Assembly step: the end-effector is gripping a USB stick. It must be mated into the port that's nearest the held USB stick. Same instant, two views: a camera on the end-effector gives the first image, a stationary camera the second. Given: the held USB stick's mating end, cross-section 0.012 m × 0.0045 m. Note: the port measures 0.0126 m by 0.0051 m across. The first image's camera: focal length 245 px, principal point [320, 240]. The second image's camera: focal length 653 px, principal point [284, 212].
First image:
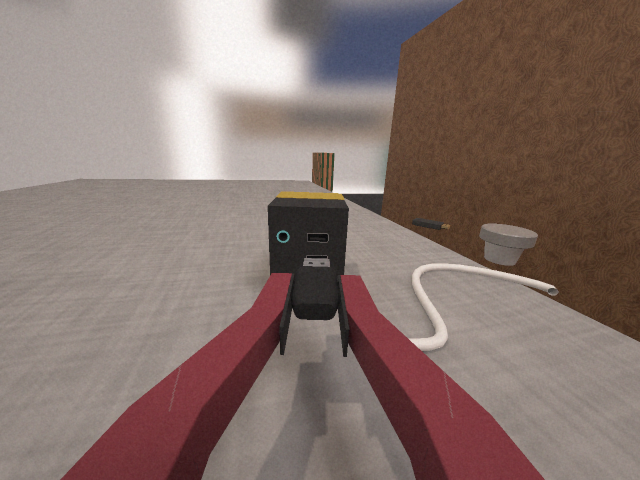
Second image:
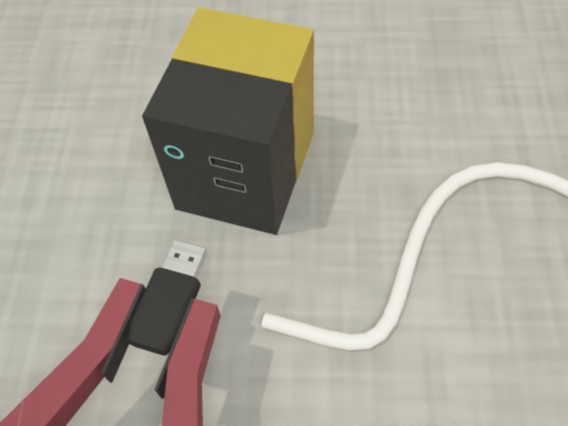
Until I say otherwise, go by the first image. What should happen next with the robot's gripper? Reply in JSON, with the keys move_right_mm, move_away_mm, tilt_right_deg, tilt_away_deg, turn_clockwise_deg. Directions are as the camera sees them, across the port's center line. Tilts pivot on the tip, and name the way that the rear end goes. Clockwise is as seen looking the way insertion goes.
{"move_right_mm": 0.1, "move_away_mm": -0.2, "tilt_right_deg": 0, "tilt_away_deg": 0, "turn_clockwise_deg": 0}
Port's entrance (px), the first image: [317, 237]
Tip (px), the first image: [316, 262]
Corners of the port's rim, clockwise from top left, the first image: [307, 233], [328, 234], [327, 242], [307, 241]
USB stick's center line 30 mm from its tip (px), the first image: [315, 297]
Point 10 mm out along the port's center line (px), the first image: [317, 243]
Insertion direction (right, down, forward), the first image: [0.00, -0.33, 0.94]
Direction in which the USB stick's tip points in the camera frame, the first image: [0.00, -0.33, 0.94]
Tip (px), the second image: [191, 246]
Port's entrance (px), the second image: [225, 164]
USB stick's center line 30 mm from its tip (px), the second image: [157, 323]
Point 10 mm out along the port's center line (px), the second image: [216, 185]
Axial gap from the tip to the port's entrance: 0.0362 m
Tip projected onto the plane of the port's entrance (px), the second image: [225, 164]
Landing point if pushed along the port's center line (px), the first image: [317, 238]
